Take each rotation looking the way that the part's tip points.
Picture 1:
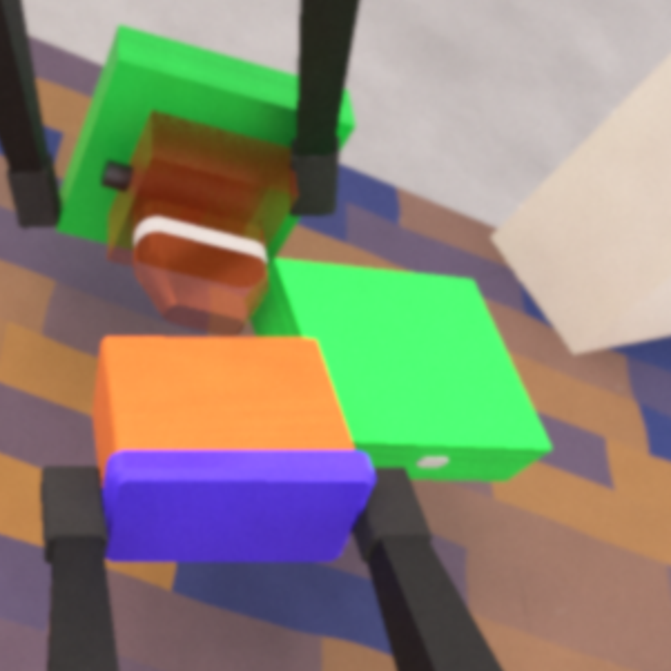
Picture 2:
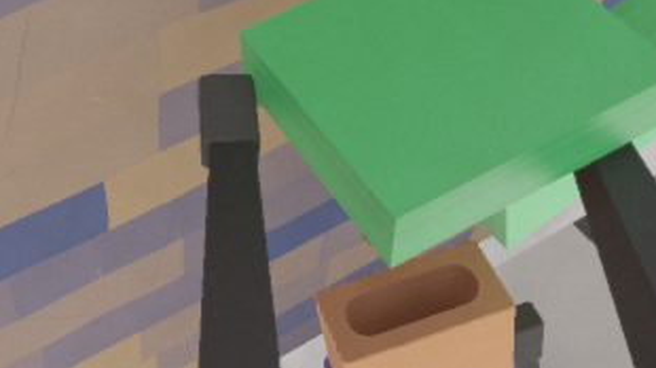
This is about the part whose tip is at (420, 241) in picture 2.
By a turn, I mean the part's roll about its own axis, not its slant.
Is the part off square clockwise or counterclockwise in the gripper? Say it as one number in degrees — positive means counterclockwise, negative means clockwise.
26
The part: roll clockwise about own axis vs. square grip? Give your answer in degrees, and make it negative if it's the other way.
-26
